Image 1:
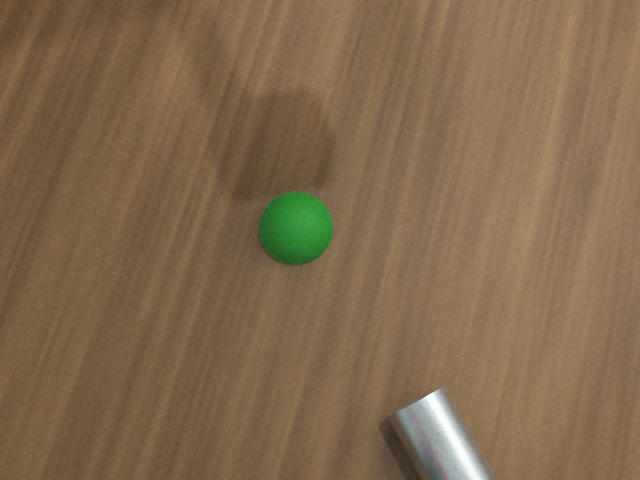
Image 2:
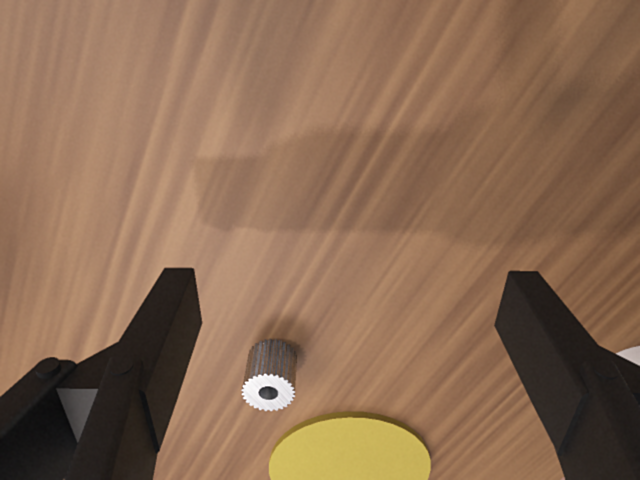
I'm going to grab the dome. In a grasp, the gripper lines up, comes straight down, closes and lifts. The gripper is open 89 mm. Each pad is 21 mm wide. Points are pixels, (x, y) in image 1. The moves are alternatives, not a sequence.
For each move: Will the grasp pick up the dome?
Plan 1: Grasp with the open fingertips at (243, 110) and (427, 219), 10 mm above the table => No
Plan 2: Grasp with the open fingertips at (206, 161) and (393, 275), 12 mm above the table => No
